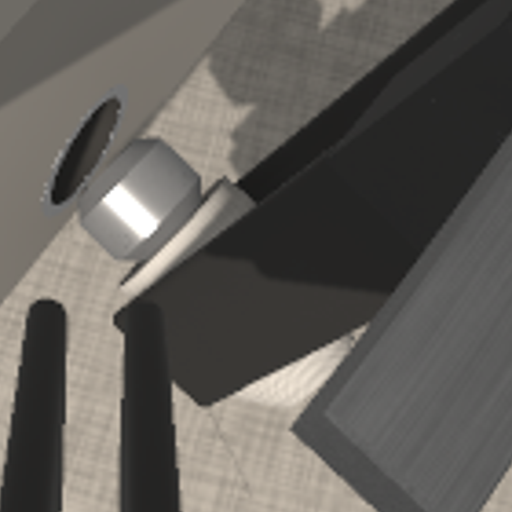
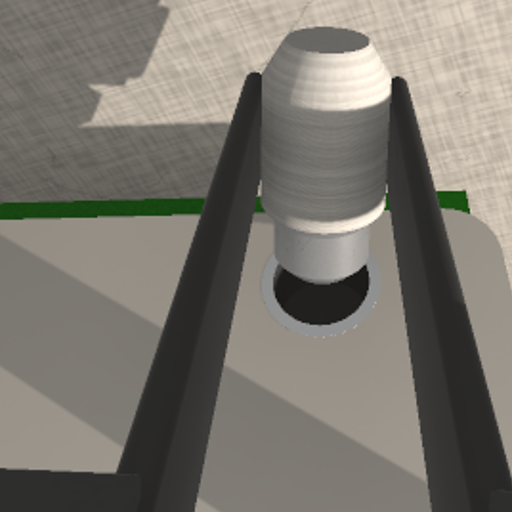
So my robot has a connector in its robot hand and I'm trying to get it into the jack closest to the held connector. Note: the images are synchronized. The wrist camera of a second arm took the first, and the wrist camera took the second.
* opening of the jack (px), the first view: (85, 151)
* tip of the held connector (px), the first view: (106, 168)
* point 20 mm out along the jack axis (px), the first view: (195, 216)
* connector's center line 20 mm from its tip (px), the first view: (200, 258)
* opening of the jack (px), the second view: (321, 280)
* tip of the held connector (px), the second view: (320, 262)
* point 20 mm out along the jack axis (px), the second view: (314, 211)
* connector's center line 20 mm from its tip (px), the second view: (323, 169)
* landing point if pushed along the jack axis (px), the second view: (322, 275)
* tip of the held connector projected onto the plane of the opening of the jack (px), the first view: (84, 155)
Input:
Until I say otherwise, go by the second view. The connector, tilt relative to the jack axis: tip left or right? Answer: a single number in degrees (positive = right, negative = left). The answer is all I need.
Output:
-6
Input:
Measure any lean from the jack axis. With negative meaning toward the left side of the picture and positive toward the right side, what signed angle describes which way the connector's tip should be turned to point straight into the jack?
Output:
+6°
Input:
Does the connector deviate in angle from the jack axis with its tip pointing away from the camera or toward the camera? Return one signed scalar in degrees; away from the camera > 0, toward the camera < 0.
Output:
-18
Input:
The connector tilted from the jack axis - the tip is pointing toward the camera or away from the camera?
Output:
toward
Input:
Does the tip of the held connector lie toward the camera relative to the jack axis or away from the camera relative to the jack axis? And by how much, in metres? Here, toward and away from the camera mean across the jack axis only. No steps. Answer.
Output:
0.0009 m away
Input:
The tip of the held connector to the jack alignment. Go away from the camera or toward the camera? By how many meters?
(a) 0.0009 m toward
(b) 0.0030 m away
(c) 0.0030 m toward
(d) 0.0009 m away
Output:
a
